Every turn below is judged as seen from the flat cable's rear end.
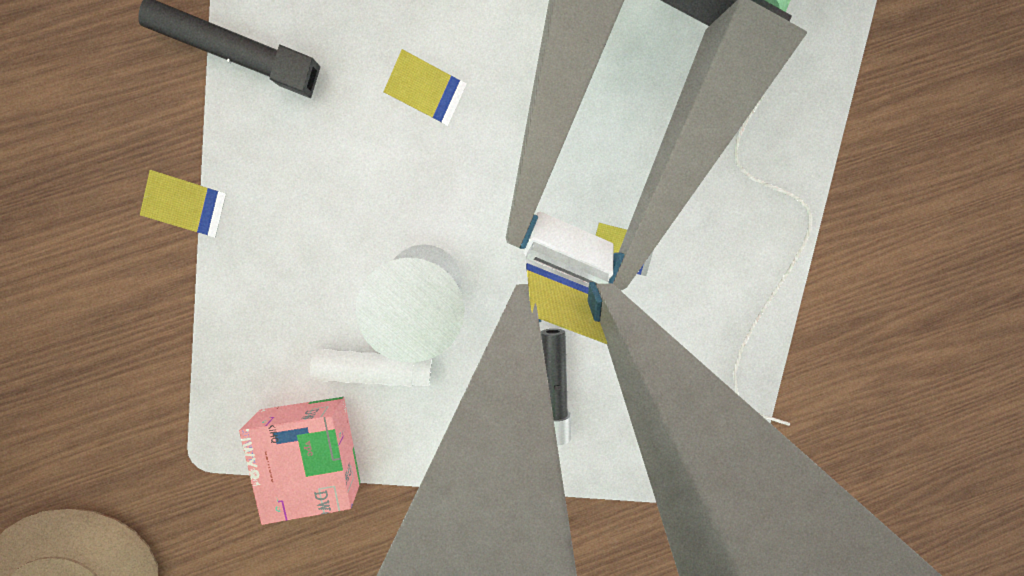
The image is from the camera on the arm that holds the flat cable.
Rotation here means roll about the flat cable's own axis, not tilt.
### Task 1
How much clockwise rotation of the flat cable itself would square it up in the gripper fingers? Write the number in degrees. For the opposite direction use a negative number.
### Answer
-23.9
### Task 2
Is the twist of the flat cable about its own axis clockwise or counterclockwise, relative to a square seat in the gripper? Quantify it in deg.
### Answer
clockwise, 23.9°
